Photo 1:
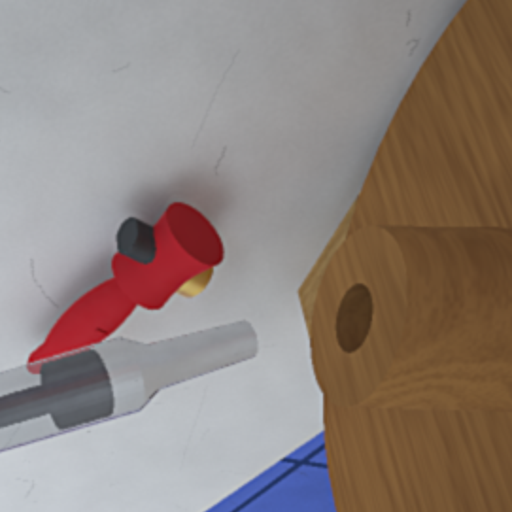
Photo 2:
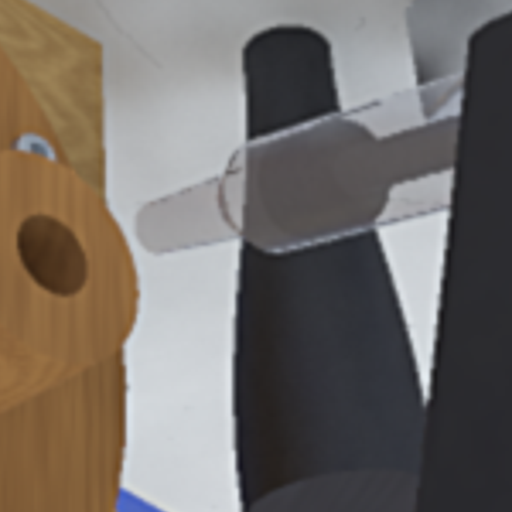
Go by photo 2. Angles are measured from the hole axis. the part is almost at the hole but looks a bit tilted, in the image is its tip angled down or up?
its tip is angled up.

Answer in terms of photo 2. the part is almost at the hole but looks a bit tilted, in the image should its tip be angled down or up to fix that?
its tip should be angled down.

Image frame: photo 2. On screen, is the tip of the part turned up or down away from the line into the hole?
up

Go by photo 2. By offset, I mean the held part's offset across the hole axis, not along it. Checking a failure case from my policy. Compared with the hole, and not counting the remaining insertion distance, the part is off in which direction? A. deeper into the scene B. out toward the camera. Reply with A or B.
B

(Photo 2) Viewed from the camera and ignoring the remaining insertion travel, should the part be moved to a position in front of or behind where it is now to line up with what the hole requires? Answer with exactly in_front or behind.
behind

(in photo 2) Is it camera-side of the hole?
Yes.

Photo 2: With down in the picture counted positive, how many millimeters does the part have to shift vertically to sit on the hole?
-2.4 mm

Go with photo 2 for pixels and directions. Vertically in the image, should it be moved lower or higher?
Higher

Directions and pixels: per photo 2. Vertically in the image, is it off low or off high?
Low

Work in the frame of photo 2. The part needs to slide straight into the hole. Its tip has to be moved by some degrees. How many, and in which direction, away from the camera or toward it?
17 degrees, toward the camera.
